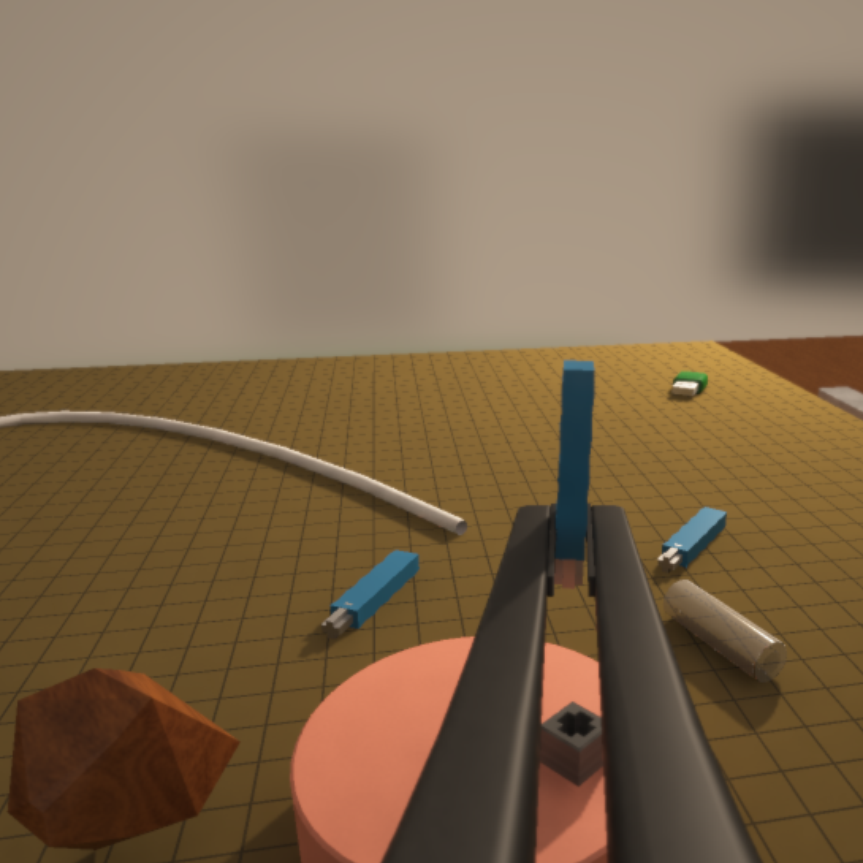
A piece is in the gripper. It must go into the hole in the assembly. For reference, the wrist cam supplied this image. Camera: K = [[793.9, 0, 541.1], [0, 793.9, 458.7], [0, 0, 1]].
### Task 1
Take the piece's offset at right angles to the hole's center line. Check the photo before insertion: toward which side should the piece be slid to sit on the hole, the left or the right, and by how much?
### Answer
The right, 1.9 mm
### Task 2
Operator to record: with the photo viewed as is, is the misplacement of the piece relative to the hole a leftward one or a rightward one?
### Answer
Leftward
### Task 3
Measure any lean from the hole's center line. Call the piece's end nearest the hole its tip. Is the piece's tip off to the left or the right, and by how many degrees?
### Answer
The left, 2°
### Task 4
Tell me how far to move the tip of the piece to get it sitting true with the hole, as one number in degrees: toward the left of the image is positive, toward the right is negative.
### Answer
-2°
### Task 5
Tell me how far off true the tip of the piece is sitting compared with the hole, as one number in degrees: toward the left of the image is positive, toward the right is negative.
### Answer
2°
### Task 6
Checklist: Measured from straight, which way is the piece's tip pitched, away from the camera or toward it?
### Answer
The tip is pitched 2° toward the camera.
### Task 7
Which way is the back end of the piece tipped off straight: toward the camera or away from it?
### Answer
The back end is tipped away from the camera.
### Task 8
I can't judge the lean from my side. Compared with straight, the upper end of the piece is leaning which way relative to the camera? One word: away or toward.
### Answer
away
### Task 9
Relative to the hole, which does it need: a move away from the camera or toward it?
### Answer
toward
